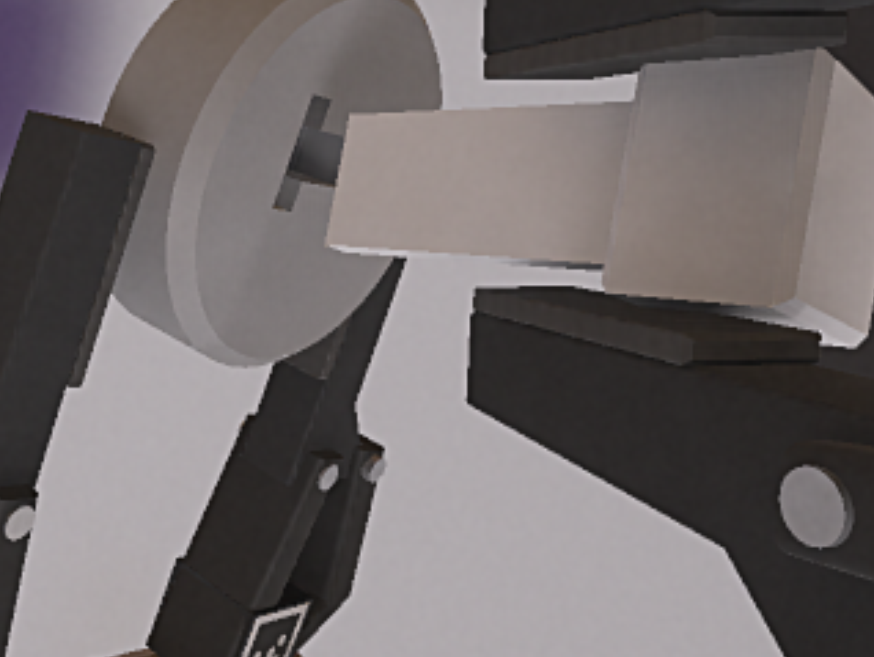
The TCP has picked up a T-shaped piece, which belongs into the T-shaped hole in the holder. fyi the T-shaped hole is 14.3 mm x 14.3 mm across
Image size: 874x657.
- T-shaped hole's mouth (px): (324, 159)
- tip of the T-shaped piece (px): (375, 195)
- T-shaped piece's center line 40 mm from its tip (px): (814, 205)
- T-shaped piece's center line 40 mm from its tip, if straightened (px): (785, 343)
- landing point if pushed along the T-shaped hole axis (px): (275, 159)
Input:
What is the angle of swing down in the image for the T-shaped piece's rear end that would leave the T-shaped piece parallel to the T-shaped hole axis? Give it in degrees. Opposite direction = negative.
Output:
16
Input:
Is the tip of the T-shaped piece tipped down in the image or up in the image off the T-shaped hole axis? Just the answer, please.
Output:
down
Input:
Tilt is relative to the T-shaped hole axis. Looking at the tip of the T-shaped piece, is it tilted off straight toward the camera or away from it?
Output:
Away
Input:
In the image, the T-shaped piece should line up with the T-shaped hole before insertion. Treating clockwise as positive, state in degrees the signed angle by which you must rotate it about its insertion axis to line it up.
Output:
-7°
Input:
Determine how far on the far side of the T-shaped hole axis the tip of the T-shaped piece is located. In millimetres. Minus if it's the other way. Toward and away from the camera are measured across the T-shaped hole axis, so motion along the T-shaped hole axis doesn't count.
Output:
-9.7
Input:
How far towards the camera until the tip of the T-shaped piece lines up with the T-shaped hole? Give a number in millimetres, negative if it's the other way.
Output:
-9.7
